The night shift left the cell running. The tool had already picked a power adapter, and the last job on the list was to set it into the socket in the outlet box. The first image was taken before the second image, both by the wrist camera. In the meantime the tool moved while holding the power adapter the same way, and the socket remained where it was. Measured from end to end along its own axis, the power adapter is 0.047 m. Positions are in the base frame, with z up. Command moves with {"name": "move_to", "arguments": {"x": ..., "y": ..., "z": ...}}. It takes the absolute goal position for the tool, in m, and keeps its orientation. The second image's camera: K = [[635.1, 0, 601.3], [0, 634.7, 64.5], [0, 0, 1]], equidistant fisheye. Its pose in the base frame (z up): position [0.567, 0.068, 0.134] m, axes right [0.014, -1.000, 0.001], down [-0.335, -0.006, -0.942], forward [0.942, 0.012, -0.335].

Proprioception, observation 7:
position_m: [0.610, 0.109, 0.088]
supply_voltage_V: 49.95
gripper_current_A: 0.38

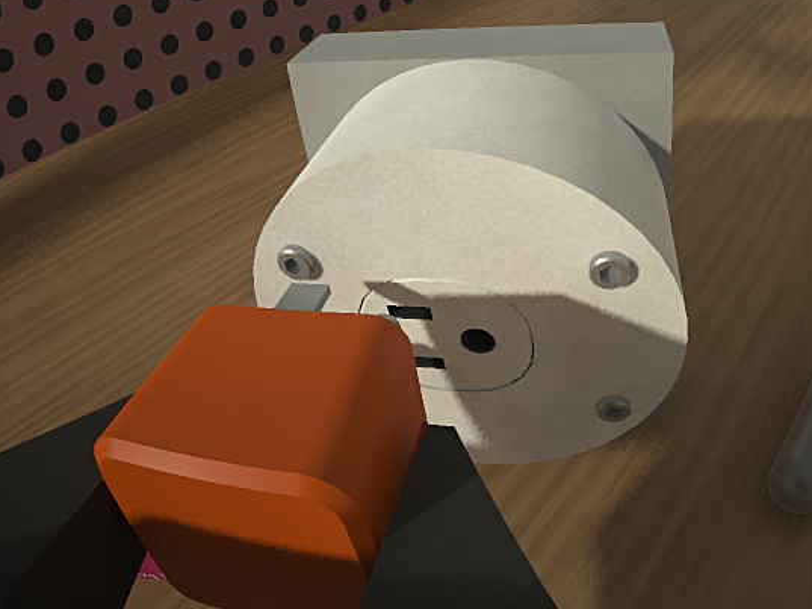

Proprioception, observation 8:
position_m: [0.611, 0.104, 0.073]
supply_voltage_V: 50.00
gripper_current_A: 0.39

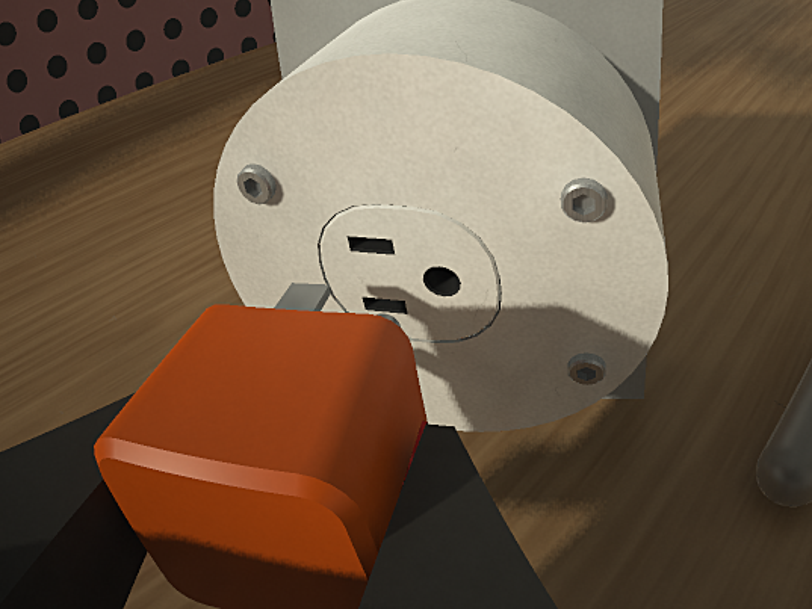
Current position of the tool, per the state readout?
[0.611, 0.104, 0.073]
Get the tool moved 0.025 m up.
{"name": "move_to", "arguments": {"x": 0.611, "y": 0.104, "z": 0.098}}
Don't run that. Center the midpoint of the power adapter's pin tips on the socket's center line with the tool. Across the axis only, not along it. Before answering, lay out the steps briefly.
Now at [0.611, 0.104, 0.073]
Move by [0.000, -0.007, 0.002]
x: 0.611 + 0.000 = 0.611
y: 0.104 - 0.007 = 0.097
z: 0.073 + 0.002 = 0.075
Final answer: {"name": "move_to", "arguments": {"x": 0.611, "y": 0.097, "z": 0.075}}
